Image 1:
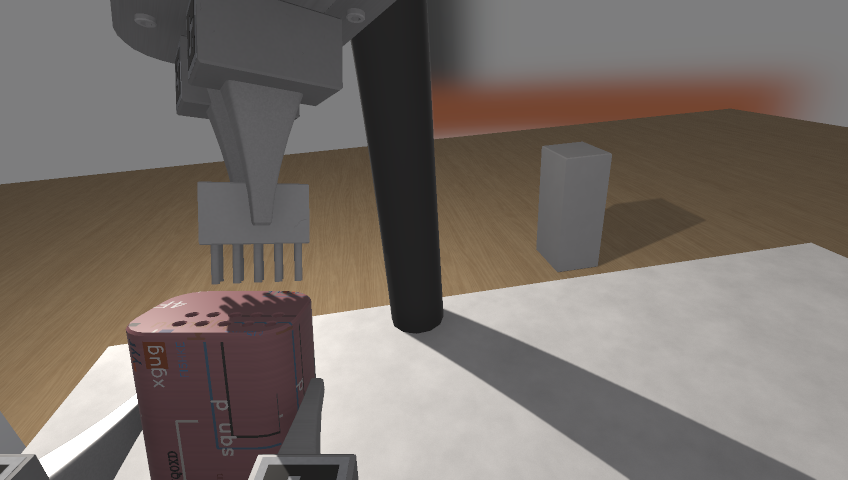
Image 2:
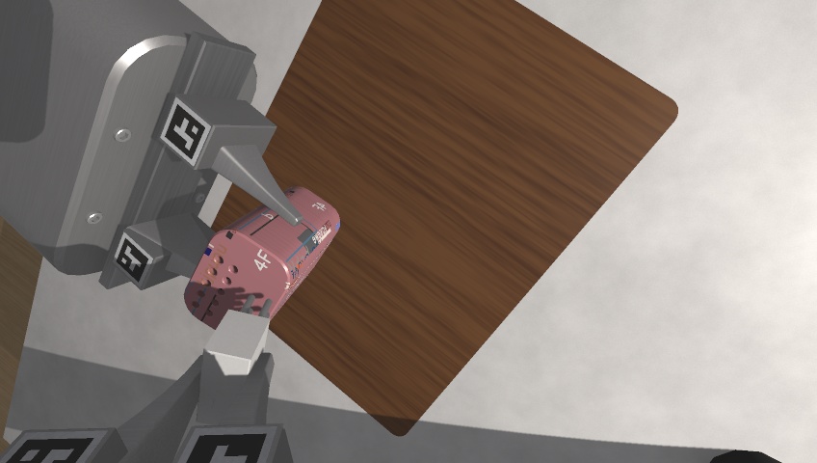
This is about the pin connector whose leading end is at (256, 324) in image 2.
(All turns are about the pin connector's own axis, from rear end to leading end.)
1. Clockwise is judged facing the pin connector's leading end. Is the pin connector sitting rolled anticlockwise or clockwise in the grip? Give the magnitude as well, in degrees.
19° anticlockwise

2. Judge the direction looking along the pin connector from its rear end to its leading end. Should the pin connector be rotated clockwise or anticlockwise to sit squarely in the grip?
anticlockwise

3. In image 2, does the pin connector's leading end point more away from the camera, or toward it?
away
